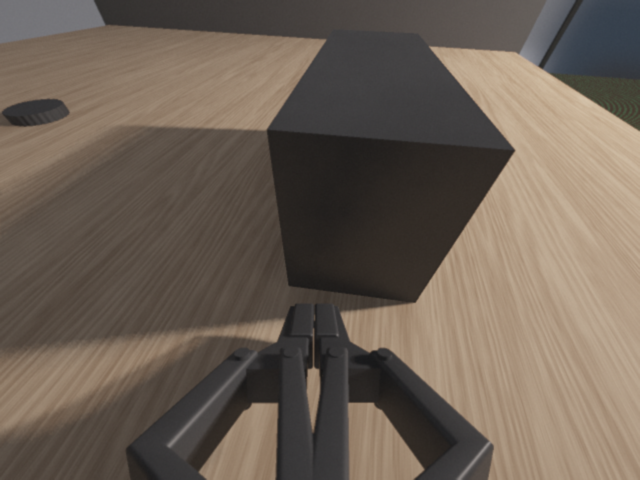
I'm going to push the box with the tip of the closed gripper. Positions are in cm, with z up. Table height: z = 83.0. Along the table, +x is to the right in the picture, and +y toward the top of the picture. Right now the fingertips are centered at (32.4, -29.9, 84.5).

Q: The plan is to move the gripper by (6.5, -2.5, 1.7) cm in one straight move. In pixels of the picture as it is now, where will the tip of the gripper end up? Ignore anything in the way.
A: (495, 367)

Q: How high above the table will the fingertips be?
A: 3.2 cm

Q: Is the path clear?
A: Yes.

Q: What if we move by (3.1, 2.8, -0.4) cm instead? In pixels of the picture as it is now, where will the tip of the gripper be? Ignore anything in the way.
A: (369, 274)

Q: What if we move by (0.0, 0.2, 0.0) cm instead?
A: (314, 313)

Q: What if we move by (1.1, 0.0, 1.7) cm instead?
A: (339, 300)

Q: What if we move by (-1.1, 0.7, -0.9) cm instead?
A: (292, 312)
